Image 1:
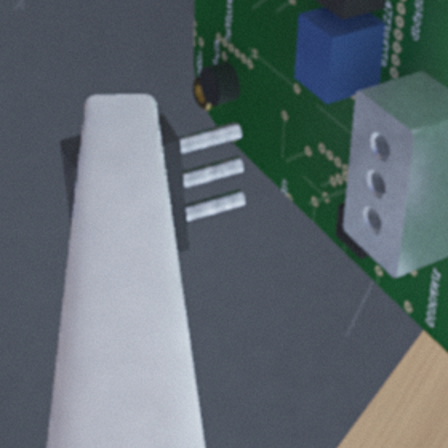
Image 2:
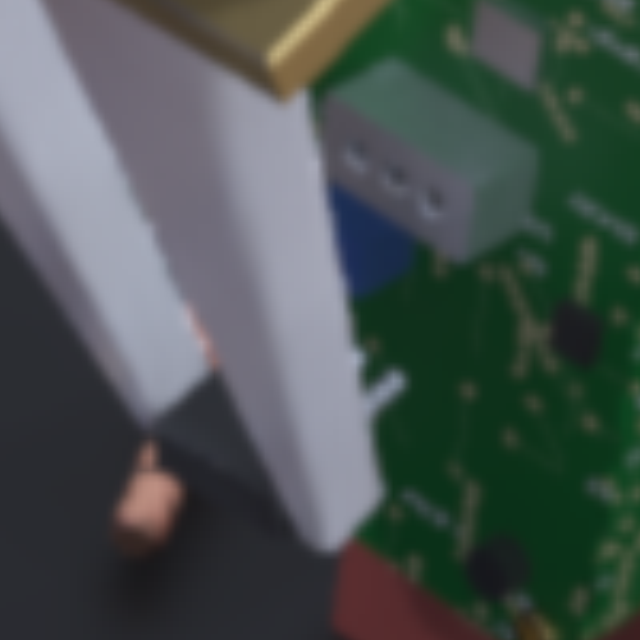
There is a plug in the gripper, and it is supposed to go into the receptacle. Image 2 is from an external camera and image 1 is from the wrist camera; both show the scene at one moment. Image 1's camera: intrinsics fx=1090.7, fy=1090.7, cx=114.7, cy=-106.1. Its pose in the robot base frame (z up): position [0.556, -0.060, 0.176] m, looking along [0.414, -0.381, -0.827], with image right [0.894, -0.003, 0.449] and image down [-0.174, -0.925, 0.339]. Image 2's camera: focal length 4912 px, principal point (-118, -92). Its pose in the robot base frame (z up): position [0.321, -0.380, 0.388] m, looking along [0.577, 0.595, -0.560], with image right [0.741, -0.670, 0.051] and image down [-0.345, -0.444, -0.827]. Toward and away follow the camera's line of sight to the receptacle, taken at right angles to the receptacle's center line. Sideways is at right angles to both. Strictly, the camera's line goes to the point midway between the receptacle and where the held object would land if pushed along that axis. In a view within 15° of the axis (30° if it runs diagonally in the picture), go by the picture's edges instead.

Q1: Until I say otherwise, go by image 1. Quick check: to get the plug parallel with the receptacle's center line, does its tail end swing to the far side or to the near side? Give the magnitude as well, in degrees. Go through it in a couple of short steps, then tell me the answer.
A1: If it were straight, the plug would be seen about 63° from end-on
It's seen about 73° from end-on
Its tail end leans 73 - 63 = 10° to the far side, so its tip points to the near side
=> near side, 10 degrees
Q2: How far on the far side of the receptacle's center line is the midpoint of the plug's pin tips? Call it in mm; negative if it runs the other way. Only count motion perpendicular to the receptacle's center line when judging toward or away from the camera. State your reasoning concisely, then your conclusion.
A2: Image 1: tip at (240, 163), receptacle at (376, 184)
Image 2: tip at (355, 358), receptacle at (394, 177)
Let g be the gap along the axis, d the offset away from image 1's camera, and s the offset downward in image 1
s ≈ -7.2 mm
In image 1 it looks 14.7 mm out along the axis: 0.84 g + 0.55 d + 0.02 s = 14.7
In image 2 it looks 13.6 mm across the axis (down is positive): 0.99 d + 0.12 s = 13.6
Solving: g = 8.1 mm, d = 14.6 mm
=> 14.6
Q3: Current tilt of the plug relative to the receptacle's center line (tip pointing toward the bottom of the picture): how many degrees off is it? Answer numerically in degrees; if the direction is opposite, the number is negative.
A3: 3
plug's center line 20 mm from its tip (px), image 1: (86, 206)
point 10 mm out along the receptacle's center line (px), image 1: (304, 210)
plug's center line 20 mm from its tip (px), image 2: (225, 473)
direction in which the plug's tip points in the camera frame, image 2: [0.68, -0.51, 0.53]
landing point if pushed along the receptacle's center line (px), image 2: (411, 325)
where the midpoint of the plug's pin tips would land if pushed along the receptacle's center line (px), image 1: (294, 146)
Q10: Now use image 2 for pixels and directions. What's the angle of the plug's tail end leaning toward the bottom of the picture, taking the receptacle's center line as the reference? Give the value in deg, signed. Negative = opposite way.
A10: 10
